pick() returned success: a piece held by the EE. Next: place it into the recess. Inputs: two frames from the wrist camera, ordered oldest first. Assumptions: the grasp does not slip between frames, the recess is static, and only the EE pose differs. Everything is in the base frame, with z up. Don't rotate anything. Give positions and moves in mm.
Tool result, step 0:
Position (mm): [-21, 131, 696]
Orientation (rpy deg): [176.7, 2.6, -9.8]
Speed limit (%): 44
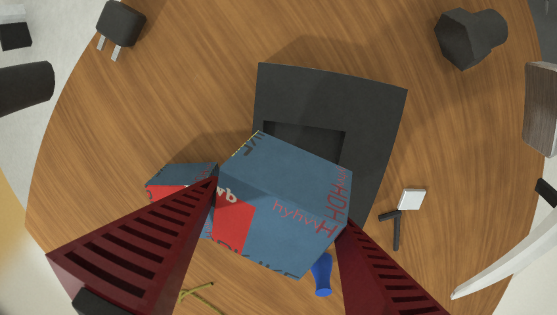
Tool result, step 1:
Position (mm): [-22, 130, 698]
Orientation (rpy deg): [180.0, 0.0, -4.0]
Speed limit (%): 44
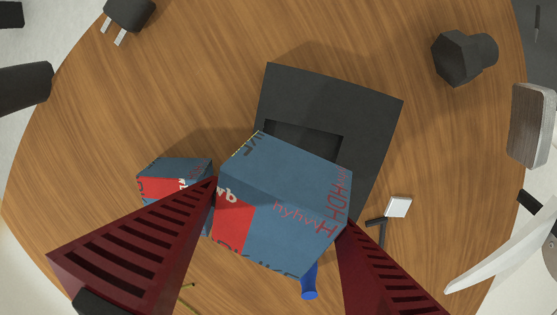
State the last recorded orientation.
[180.0, 0.0, -4.0]
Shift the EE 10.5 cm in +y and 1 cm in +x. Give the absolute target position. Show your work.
Now at [-22, 130, 698]
Move by [10, 105, 0]
x: -22 + 10 = -12
y: 130 + 105 = 235
z: 698 + 0 = 698
Answer: [-12, 235, 698]
